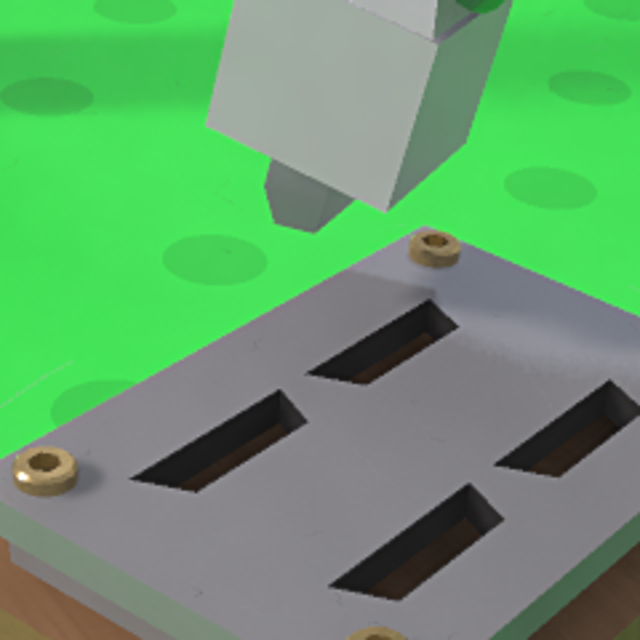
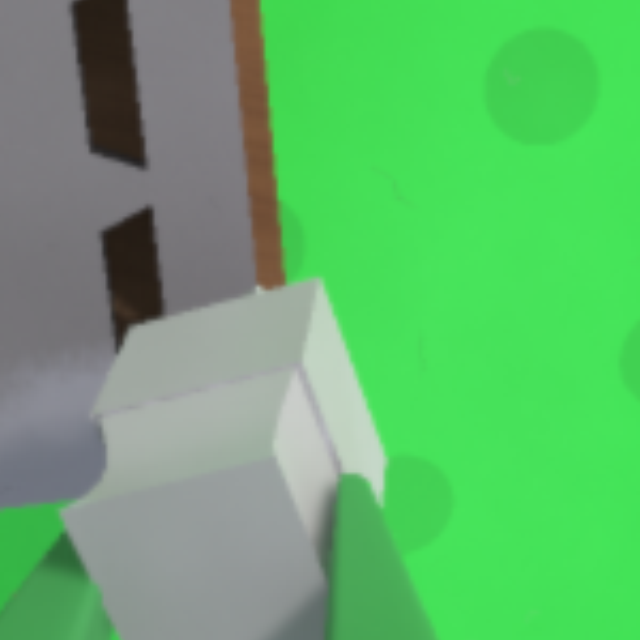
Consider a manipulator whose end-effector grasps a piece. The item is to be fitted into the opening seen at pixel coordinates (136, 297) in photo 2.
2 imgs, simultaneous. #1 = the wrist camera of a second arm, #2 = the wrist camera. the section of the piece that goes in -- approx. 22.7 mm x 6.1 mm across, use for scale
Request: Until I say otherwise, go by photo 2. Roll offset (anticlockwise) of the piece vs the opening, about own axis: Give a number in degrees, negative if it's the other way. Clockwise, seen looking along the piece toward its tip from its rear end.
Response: 14

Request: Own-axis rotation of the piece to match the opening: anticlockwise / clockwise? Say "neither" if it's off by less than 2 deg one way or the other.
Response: Clockwise

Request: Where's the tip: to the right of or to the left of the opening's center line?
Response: Right

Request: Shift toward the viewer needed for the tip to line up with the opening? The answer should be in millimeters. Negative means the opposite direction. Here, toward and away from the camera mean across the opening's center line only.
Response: 4.1

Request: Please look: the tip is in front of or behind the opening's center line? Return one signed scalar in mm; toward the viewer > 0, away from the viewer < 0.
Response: -4.1

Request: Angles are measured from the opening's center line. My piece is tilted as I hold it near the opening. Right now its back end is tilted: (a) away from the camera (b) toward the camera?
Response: a

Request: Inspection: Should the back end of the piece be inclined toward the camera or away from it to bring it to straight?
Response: The back end should be inclined 7° toward the camera.

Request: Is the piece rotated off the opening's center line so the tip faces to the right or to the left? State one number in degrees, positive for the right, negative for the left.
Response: 9

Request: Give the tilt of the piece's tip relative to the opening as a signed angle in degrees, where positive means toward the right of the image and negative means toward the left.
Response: +9°
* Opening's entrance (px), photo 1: [391, 345]
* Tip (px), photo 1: [320, 208]
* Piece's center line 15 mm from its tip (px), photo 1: [354, 87]
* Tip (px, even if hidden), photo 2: [271, 354]
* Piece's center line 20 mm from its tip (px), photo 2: [248, 444]
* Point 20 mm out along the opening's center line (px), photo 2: [128, 358]
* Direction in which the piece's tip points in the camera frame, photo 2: [-0.01, -0.41, 0.91]
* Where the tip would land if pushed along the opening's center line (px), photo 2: [267, 327]
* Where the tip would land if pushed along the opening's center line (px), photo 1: [316, 279]

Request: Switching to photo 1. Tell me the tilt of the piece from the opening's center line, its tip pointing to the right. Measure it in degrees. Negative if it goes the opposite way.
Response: -12

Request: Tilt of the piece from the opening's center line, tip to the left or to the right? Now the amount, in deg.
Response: 12 deg left
